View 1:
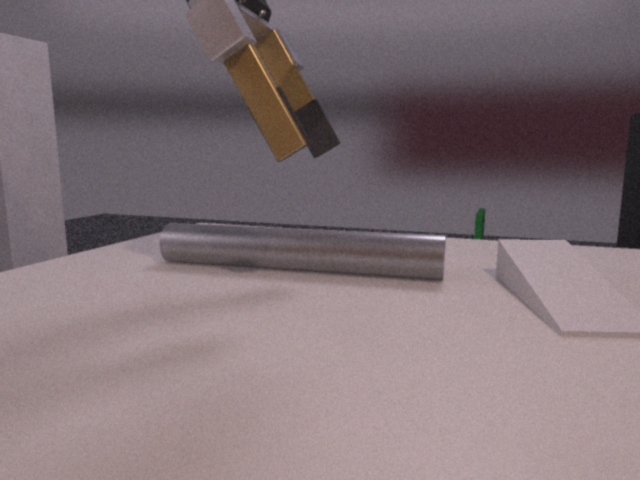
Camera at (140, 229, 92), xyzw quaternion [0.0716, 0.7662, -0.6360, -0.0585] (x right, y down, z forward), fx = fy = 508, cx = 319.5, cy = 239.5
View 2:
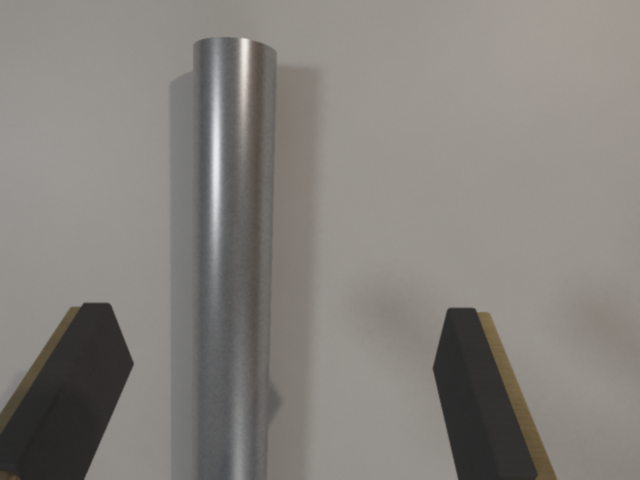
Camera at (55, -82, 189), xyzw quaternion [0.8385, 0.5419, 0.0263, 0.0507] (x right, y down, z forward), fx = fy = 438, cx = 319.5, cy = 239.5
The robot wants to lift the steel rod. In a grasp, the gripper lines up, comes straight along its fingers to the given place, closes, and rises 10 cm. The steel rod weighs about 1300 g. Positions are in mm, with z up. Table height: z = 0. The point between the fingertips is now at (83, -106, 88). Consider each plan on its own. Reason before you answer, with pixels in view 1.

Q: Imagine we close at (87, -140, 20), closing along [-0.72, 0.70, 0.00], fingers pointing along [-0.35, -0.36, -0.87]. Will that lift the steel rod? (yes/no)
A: Open fingertips: (261, 237) and (343, 248)
Their height above the table: 20 mm
Way in: a finger hits the steel rod at (240, 227).
Answer: no

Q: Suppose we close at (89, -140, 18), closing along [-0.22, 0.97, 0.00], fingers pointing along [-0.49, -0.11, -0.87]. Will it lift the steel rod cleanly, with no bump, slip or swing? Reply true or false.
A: Open fingertips: (279, 238) and (316, 256)
Their height above the table: 18 mm
Way in: clear.
The fingers overlap it by 21 mm from their tips.
They meet a corner or a slope.
That's too steep for friction to hold.
Answer: false
